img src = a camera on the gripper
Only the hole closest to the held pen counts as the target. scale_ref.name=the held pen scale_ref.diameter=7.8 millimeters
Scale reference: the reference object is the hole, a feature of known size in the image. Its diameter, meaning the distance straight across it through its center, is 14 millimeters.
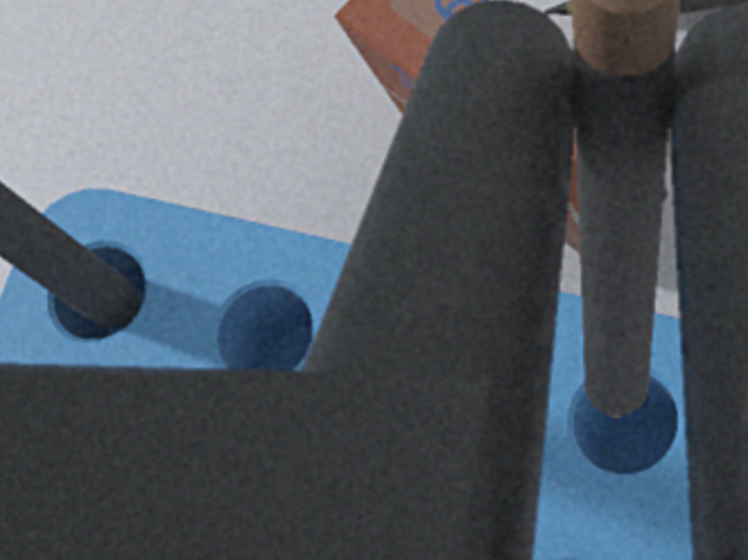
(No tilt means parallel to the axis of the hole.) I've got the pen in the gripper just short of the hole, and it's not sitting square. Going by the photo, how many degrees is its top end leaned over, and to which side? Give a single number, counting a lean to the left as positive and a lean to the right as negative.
-9.9°
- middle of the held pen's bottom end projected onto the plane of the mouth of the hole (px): (625, 429)
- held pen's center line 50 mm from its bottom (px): (618, 290)
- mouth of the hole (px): (624, 420)
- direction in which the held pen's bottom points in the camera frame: [0.02, 0.41, 0.91]
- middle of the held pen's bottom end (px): (615, 416)
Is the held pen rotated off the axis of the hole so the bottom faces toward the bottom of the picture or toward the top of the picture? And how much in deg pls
down, 0.7°
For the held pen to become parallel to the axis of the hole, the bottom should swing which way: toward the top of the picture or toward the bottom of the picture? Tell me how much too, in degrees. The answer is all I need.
up, 0.7°
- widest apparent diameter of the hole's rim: 107 px
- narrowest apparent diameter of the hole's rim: 103 px
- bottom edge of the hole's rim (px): (625, 473)
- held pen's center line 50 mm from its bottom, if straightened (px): (535, 298)
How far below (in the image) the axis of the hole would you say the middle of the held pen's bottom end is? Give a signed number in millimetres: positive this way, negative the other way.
1.3
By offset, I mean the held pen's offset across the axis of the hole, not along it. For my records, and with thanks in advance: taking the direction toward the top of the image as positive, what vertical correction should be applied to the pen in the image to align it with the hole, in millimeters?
+1.3 mm
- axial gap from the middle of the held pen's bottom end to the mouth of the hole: 7.3 mm
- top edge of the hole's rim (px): (624, 368)
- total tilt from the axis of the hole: 9.9°
